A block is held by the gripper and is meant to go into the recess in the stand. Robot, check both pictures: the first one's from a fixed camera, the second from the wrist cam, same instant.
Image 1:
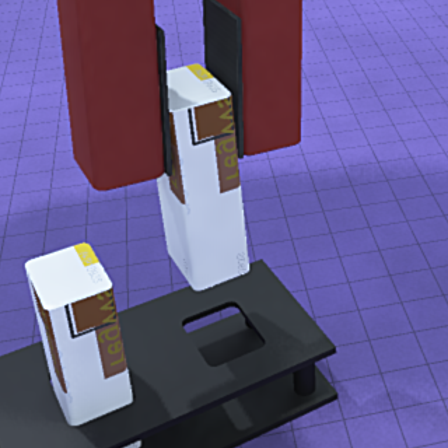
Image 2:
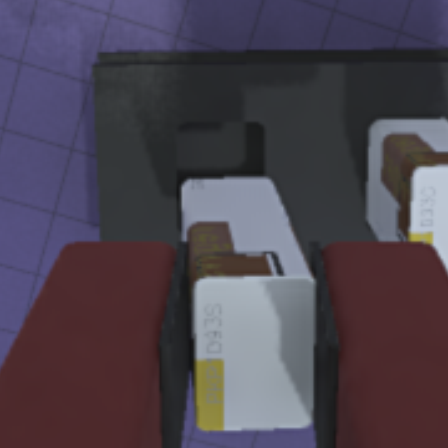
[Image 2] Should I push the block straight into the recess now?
Not yet. Move the block 0.004 m up in the image. Then slide it straight in.
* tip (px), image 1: [208, 260]
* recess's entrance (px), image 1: [223, 332]
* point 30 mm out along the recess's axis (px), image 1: [210, 222]
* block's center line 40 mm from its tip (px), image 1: [187, 99]
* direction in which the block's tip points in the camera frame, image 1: [0.02, 0.88, 0.47]
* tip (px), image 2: [228, 237]
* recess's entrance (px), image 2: [221, 179]
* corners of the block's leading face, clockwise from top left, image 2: [181, 178], [273, 177], [273, 293], [184, 296]
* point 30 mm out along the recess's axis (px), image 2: [232, 236]
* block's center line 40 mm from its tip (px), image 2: [252, 344]
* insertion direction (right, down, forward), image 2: [-0.07, -0.32, 0.94]
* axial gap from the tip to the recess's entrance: 0.017 m
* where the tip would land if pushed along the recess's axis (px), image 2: [222, 204]
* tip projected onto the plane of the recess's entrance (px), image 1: [215, 322]
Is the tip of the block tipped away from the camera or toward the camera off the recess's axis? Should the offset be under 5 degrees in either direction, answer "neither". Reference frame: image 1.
neither
